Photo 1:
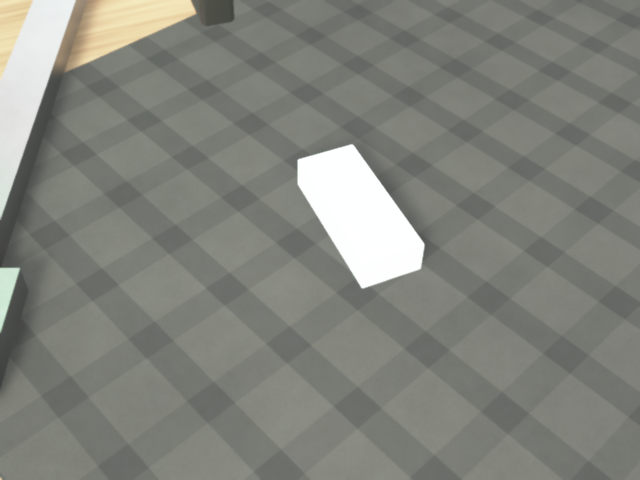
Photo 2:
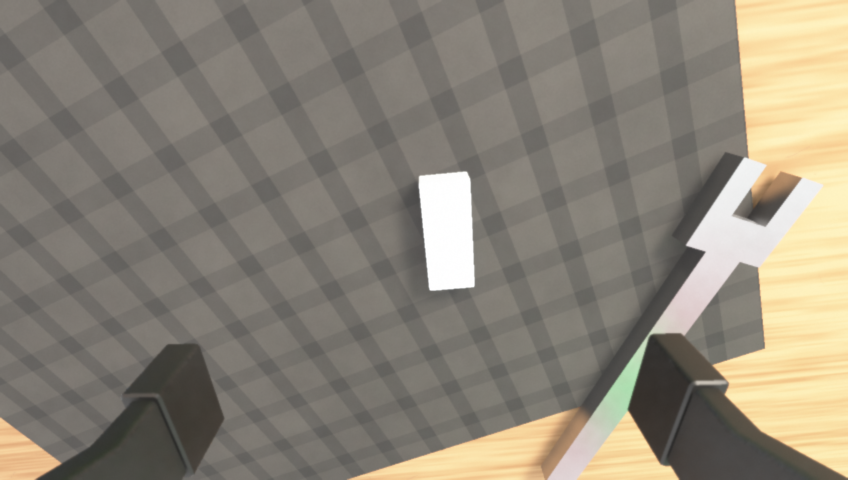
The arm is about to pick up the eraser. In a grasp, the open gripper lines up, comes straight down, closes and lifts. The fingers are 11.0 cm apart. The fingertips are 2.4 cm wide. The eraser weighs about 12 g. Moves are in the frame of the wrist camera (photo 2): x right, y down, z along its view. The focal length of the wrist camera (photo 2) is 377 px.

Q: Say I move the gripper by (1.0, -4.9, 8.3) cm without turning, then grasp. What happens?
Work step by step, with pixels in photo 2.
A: Open fingertips: (330, 214) and (560, 209)
Their height above the table: 0.5 cm
Way in: clear.
The fingers overlap it by 0.7 cm from their tips.
Width at the pads: 2.3 cm
Once gripped, the pads press on it head-on.
Weight: about 12 g
Center of mass: (447, 233), 1.1 cm horizontally from the middle of where it's gripped
The pads can hold that.
Answer: It's held firmly, and lifts cleanly.
